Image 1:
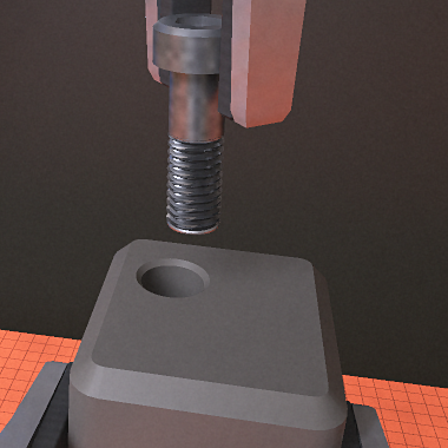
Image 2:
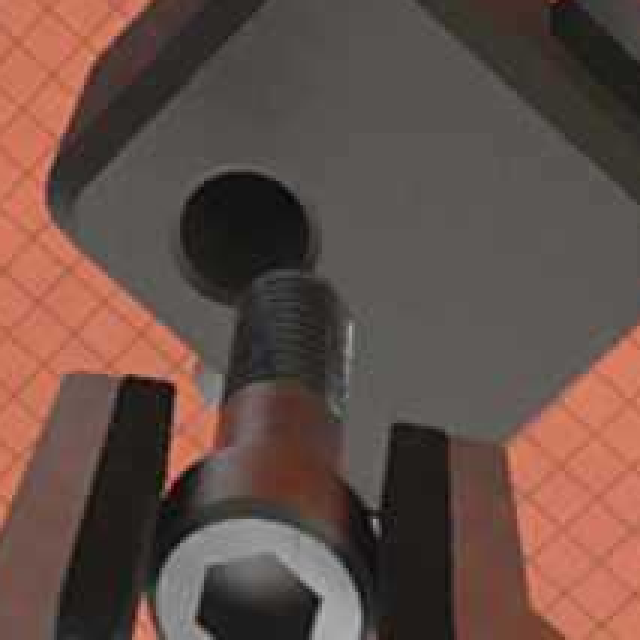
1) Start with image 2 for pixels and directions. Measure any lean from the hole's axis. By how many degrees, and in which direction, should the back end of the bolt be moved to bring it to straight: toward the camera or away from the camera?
3°, toward the camera
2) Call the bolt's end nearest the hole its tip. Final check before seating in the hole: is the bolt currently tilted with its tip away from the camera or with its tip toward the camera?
It is tilted with its tip 3° toward the camera.
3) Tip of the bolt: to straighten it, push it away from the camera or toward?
Away
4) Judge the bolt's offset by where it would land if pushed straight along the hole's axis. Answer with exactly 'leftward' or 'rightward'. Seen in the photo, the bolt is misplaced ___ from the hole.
rightward
